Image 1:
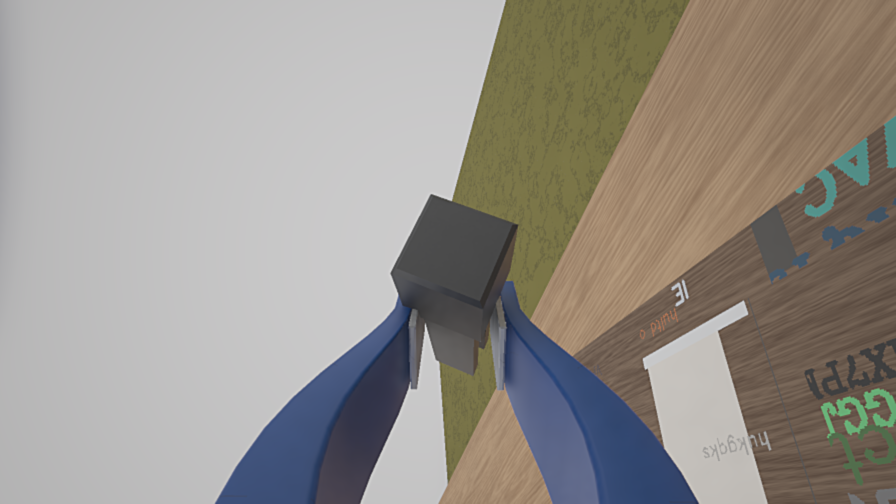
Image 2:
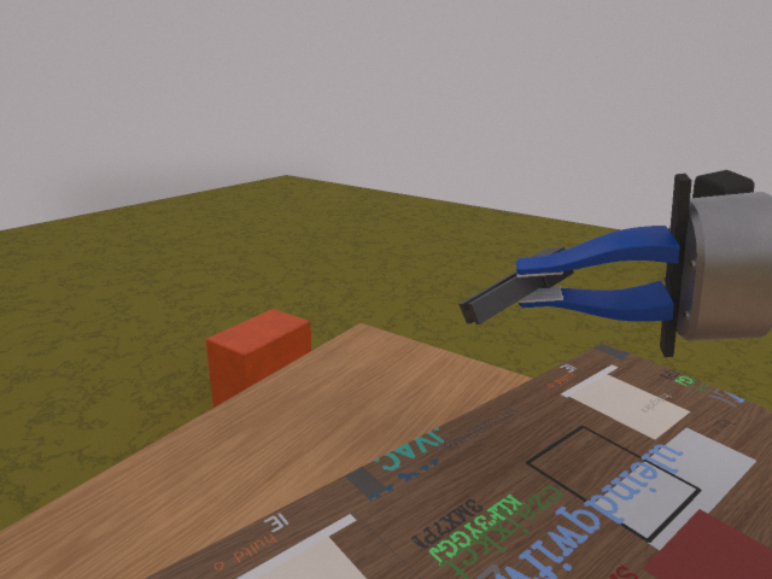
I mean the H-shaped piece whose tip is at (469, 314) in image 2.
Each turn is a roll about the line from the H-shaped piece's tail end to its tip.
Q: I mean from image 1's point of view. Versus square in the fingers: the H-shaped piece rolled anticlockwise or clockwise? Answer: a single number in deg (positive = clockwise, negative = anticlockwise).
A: 23
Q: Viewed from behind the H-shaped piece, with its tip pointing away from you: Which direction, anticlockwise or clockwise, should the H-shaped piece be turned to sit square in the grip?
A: Anticlockwise
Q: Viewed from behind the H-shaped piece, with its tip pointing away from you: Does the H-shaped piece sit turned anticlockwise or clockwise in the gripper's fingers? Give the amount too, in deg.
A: Clockwise, 23°
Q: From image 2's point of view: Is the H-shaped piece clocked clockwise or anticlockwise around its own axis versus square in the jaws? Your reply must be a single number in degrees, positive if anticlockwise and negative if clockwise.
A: 23
